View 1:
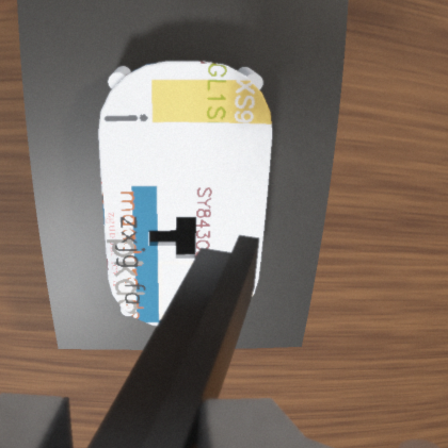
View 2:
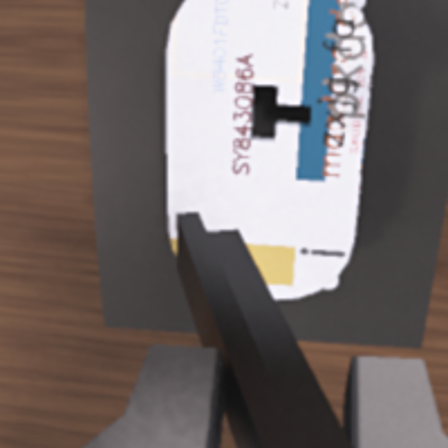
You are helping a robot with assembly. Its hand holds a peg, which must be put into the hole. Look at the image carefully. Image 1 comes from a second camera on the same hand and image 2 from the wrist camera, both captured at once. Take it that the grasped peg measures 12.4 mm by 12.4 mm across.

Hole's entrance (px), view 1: (172, 238)
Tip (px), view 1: (228, 258)
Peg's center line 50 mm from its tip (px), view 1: (145, 442)
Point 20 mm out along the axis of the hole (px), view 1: (173, 273)
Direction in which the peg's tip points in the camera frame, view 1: [0.31, -0.49, 0.81]
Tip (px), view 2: (207, 239)
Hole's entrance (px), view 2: (281, 114)
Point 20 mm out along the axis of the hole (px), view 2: (275, 142)
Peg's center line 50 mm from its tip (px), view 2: (273, 391)
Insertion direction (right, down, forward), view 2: [0.00, -0.52, 0.85]
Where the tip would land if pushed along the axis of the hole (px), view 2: (231, 168)
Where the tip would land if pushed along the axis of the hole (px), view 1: (213, 192)
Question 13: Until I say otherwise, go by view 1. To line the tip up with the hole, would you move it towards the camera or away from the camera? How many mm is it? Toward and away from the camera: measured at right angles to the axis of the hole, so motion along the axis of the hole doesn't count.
Away, 13.0 mm
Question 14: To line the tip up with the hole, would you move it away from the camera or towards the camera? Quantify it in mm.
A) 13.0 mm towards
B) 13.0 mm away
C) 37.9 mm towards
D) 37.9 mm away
B
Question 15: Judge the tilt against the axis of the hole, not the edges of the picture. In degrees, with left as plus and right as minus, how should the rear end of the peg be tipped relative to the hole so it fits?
-19°
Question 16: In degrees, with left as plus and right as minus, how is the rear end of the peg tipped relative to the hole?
+19°
